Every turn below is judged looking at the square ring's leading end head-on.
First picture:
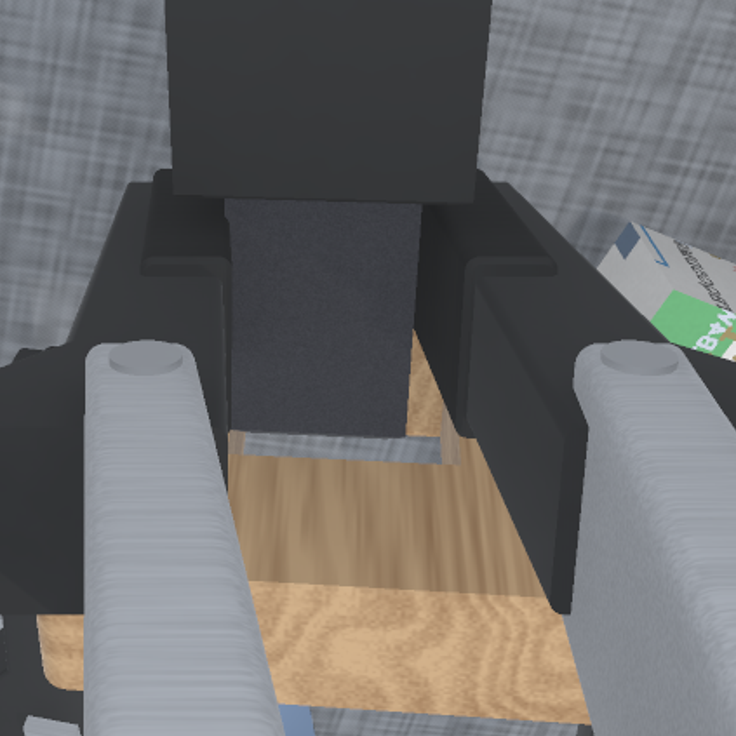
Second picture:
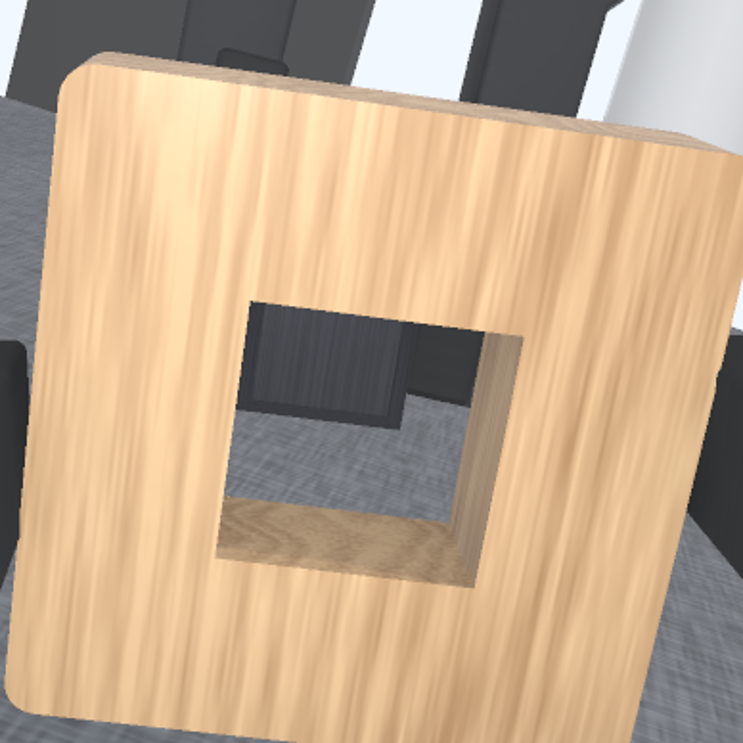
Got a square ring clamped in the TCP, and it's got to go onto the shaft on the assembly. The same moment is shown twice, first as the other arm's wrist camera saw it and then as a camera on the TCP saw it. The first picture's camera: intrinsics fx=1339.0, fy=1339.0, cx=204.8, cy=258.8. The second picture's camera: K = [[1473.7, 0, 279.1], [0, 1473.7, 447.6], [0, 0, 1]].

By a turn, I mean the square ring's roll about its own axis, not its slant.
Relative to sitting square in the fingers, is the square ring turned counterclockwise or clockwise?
counterclockwise

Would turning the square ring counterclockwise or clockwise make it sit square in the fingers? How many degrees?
8 degrees clockwise
